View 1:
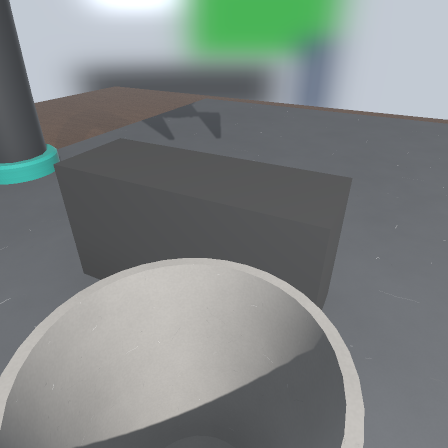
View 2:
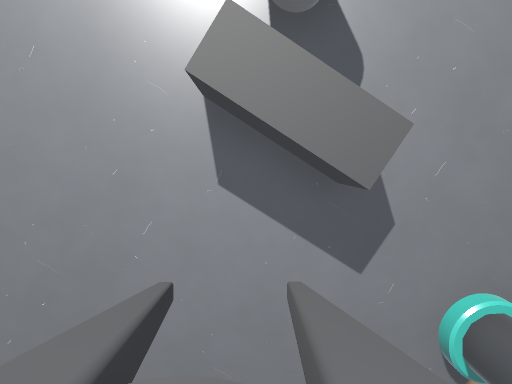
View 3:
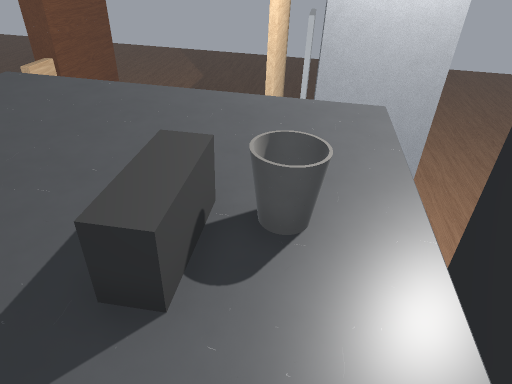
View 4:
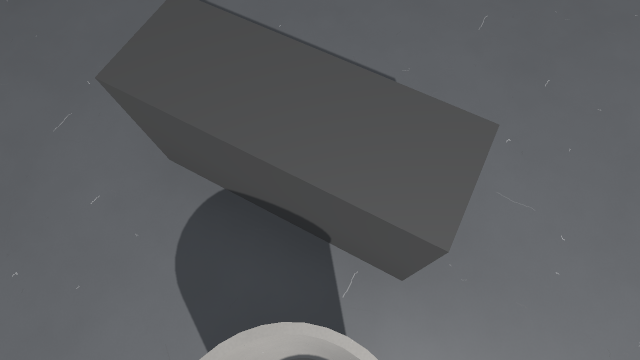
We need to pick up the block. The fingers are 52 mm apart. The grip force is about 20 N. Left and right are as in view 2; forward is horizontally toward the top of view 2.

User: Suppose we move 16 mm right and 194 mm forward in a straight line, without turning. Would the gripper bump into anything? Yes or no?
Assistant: No
